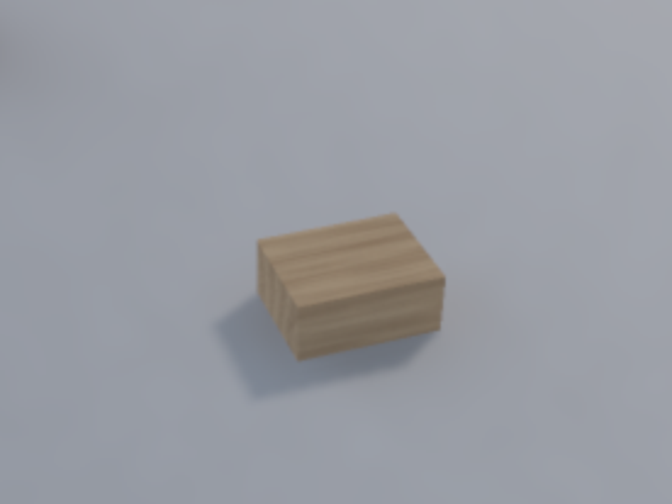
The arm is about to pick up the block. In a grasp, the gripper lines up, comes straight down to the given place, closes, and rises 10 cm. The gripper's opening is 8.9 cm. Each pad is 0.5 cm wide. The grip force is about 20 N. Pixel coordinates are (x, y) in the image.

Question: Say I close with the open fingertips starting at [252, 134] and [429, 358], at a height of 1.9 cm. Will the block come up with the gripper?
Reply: No.
